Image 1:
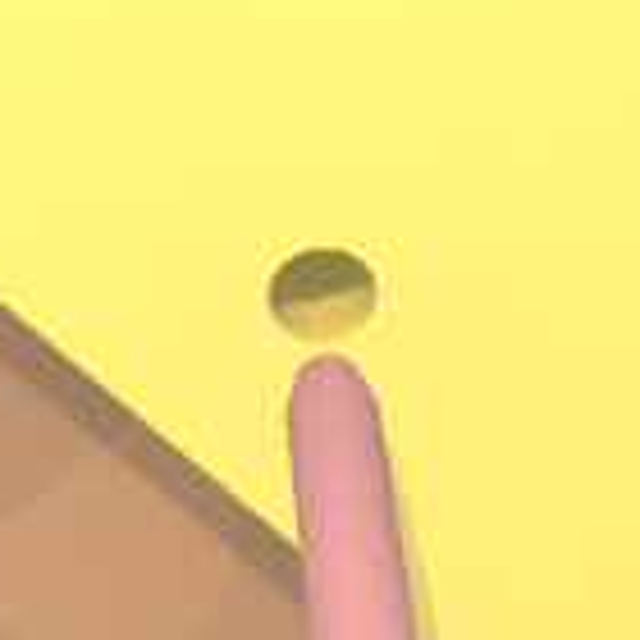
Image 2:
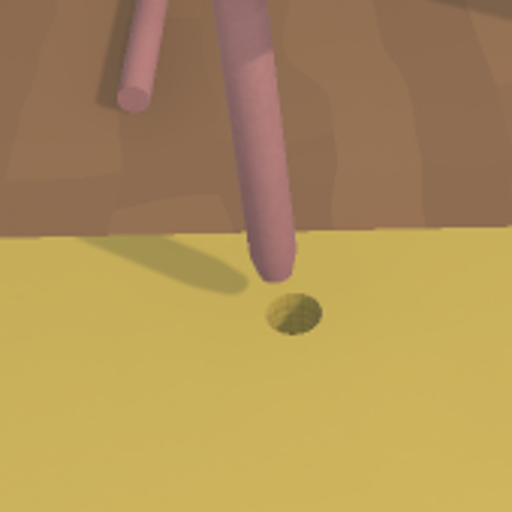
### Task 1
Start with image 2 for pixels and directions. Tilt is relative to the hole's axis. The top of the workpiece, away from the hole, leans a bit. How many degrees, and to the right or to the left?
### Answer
4.5° to the left
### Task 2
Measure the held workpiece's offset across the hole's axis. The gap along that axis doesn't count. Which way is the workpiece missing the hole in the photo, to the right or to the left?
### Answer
It's missing it to the left.
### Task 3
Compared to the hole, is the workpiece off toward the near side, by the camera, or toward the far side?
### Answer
Toward the far side, 2.0 mm.
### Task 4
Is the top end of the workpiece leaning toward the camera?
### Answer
No
